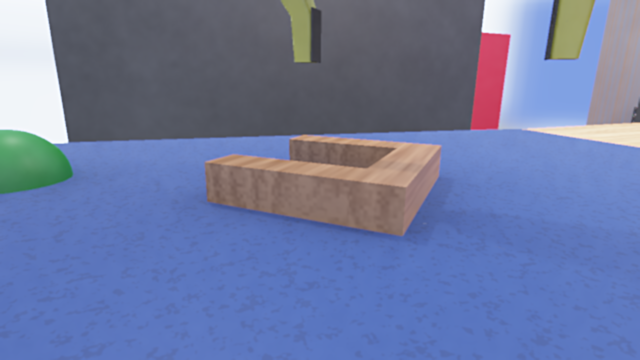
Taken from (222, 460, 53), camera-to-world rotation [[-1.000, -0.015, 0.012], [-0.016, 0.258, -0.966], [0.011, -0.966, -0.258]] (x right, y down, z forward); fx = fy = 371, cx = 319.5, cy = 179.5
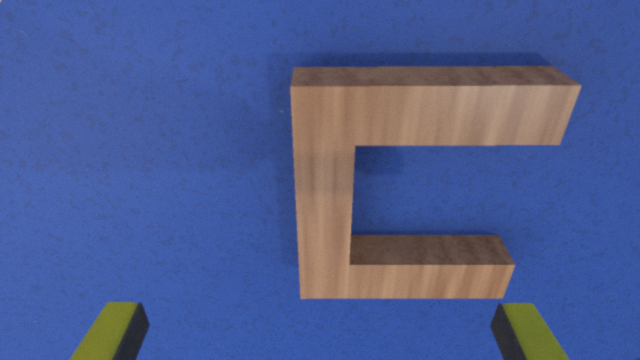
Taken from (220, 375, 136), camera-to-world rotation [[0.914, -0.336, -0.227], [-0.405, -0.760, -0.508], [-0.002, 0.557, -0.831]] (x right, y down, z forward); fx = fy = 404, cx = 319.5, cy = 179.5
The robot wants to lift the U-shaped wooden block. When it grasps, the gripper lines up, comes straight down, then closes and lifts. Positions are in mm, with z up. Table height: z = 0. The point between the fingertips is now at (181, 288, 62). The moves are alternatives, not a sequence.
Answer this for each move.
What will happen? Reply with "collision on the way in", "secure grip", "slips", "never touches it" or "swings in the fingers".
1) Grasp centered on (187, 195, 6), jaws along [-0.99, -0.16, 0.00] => never touches it
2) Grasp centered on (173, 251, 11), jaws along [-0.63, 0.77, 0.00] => slips
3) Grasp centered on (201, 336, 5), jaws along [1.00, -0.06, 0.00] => slips
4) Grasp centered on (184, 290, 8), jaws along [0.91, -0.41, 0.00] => secure grip
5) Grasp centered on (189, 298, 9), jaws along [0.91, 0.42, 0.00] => collision on the way in
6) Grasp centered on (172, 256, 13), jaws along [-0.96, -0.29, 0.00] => secure grip
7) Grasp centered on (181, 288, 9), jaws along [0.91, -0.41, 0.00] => secure grip
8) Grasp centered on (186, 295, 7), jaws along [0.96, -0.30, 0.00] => secure grip
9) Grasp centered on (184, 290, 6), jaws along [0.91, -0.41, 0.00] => secure grip
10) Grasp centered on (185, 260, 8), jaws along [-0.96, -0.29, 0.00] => secure grip
